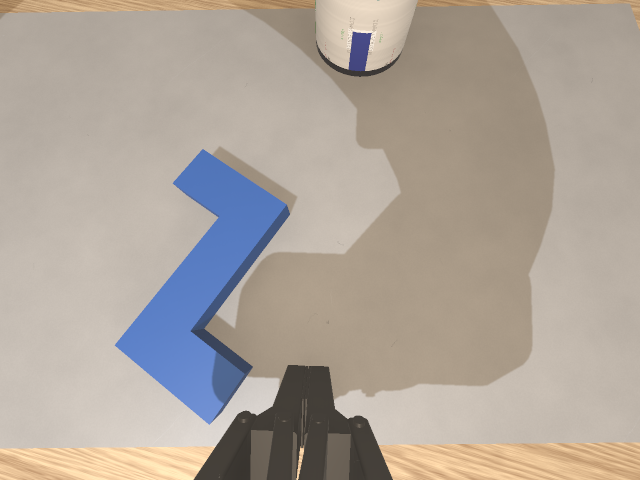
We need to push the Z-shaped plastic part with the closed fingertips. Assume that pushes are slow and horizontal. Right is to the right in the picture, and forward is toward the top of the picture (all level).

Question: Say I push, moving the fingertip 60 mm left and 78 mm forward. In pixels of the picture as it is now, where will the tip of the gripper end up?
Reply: [208, 244]

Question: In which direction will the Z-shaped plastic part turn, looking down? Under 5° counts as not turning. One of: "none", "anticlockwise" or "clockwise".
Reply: anticlockwise

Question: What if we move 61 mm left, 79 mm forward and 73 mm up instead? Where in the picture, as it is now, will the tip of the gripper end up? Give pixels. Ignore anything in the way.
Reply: [124, 194]

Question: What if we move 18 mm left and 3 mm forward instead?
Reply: [273, 381]
